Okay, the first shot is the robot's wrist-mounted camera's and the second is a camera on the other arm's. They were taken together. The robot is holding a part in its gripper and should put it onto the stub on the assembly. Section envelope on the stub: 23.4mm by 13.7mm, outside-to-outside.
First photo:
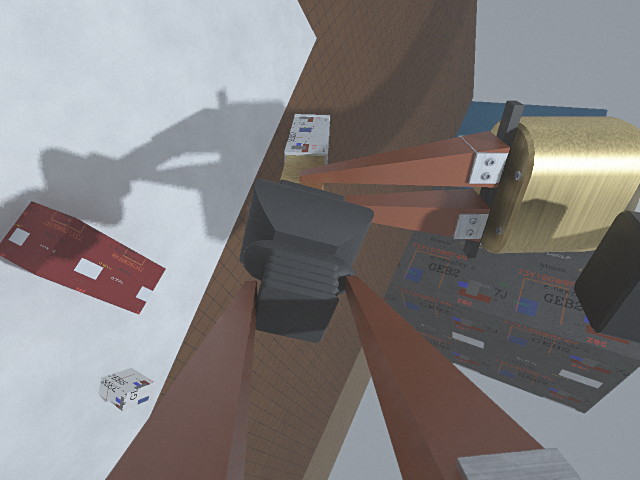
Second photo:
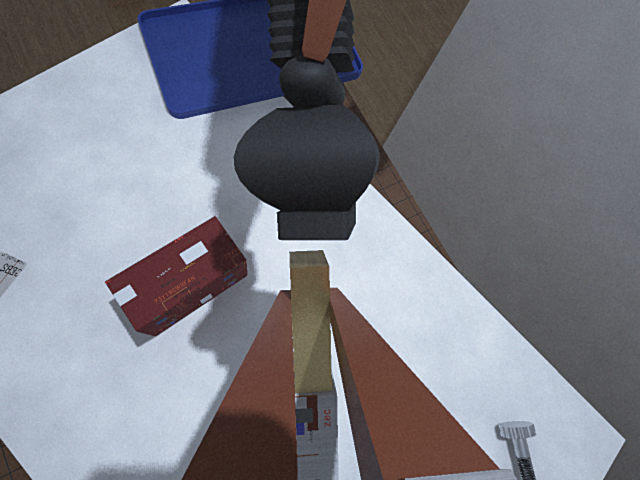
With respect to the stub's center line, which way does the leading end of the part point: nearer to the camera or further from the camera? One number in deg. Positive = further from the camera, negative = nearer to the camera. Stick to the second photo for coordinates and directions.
0
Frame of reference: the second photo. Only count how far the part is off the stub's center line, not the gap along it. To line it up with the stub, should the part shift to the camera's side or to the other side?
the other side
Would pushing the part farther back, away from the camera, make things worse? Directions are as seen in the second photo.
No
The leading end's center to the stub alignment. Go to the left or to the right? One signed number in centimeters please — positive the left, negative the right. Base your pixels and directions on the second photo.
0.5
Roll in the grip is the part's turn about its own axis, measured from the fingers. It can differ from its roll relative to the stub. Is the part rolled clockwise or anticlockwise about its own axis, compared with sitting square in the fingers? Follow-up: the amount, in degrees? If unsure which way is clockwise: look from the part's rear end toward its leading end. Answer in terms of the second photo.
clockwise, 14°
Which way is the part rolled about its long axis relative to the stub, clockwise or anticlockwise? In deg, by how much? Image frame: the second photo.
clockwise, 15°
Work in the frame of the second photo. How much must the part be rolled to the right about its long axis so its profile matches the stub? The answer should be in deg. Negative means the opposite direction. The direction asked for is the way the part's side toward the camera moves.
15
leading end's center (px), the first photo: [307, 207]
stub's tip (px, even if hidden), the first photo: [299, 203]
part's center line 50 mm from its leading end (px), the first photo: [298, 272]
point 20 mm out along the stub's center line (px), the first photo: [296, 224]
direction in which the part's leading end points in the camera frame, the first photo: [0.04, -0.58, 0.81]
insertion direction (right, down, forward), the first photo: [0.04, -0.57, 0.82]
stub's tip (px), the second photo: [307, 258]
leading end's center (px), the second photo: [320, 230]
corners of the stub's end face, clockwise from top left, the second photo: [289, 251], [323, 250], [329, 266], [289, 268]
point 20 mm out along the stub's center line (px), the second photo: [306, 204]
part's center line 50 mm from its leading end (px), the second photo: [315, 81]
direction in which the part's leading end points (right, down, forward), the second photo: [0.03, 0.98, 0.21]
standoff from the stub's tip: 1.1 cm
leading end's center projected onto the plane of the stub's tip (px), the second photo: [321, 261]
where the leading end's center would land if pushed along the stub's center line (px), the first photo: [308, 196]
